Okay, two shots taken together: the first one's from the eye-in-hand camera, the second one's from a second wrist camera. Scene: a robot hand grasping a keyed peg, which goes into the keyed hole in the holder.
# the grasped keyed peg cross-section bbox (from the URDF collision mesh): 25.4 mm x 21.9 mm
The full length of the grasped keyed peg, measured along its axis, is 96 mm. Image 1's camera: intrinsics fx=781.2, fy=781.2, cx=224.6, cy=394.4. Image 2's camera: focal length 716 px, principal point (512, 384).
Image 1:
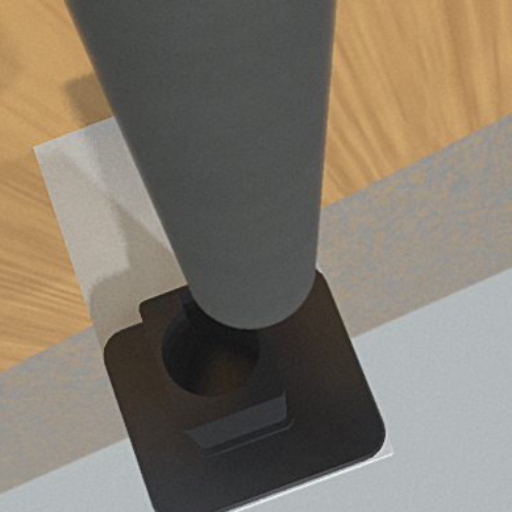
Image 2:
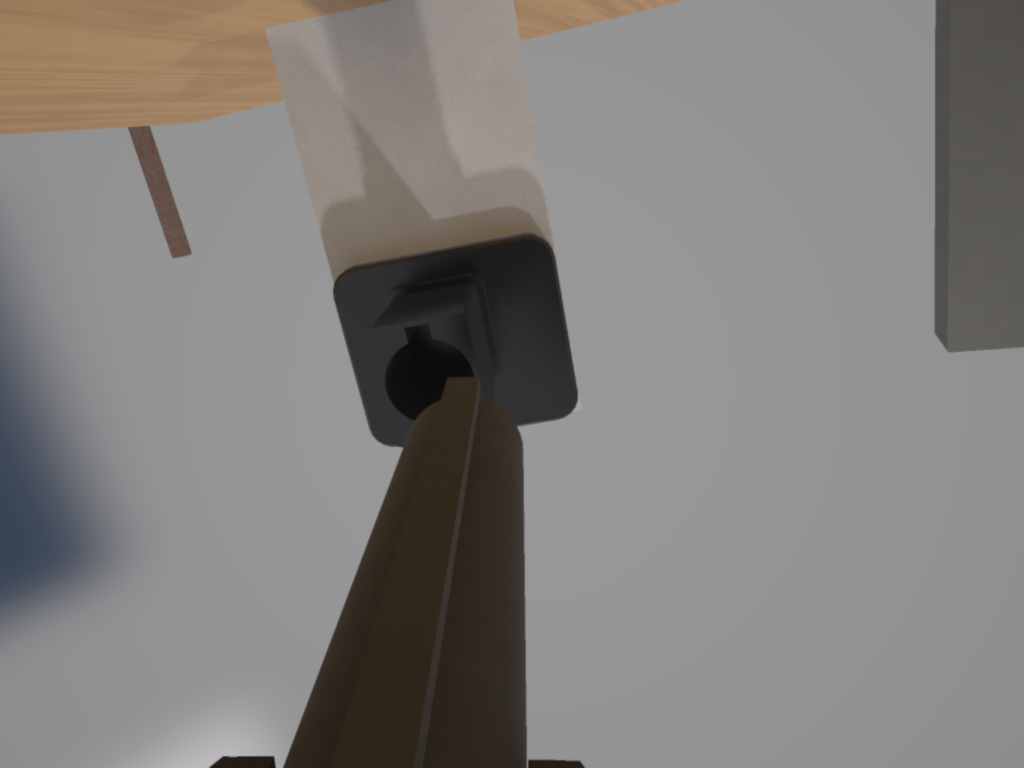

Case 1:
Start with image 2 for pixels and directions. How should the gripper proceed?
Roll the keyed peg 11° anticlockwise, as seen from its back end. Shift the keyed peg 11.0 mm to the left and 4.8 mm further from the camera. Then push it straight in.
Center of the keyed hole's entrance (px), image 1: (210, 348)
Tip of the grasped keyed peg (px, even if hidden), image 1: (250, 267)
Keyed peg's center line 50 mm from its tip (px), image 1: (224, 111)
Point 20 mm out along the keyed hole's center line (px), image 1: (199, 324)
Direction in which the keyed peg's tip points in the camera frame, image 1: [0.09, 0.17, 0.98]
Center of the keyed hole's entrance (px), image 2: (429, 382)
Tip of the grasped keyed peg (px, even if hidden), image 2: (465, 448)
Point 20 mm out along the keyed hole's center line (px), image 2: (418, 411)
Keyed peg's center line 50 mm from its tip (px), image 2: (435, 616)
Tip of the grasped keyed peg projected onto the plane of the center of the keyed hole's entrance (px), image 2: (478, 376)
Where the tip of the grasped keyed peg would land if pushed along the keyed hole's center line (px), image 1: (261, 331)
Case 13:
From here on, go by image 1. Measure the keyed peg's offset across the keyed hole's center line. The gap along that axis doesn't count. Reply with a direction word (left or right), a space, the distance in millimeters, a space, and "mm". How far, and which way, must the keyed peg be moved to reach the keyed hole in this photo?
left 11.5 mm
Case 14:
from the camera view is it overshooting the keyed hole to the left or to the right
to the right
